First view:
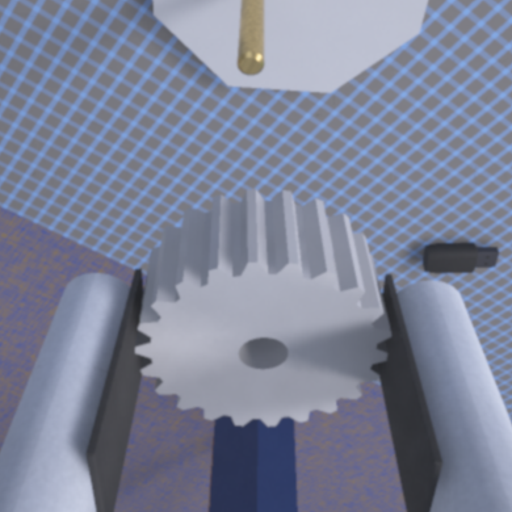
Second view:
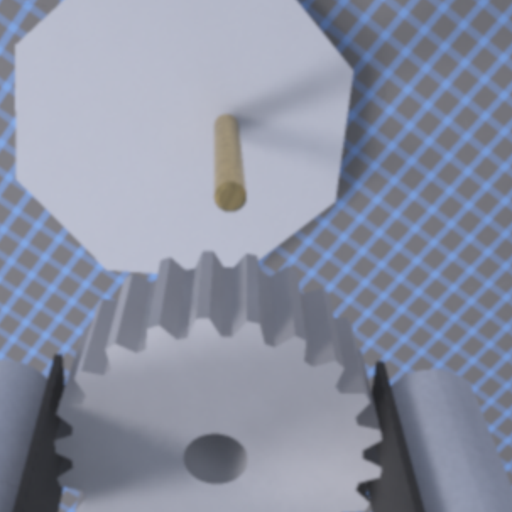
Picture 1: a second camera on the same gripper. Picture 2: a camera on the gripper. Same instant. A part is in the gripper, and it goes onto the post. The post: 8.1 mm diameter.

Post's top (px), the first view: (250, 66)
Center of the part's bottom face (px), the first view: (260, 277)
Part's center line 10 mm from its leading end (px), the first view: (262, 317)
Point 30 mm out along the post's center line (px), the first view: (248, 127)
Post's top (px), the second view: (230, 198)
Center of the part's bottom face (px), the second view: (219, 377)
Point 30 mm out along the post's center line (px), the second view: (233, 248)
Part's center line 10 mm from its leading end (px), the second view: (217, 420)
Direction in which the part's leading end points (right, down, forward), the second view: [0.05, -0.40, 0.91]
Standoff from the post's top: 78.7 mm
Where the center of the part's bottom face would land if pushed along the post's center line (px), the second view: (216, 198)
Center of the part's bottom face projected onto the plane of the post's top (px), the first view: (261, 66)
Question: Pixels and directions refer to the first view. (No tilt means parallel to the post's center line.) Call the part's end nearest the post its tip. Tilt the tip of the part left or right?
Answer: Right
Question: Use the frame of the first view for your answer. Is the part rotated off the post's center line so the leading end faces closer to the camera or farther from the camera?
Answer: Farther
